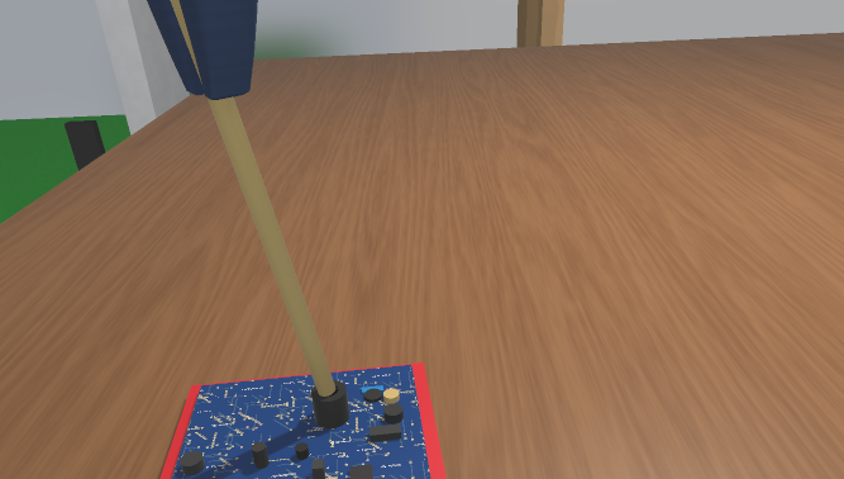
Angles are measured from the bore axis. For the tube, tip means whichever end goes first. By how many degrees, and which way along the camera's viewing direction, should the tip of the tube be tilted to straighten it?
6° toward the camera
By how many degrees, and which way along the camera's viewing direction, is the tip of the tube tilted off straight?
6° away from the camera
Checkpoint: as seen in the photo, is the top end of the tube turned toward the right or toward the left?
left
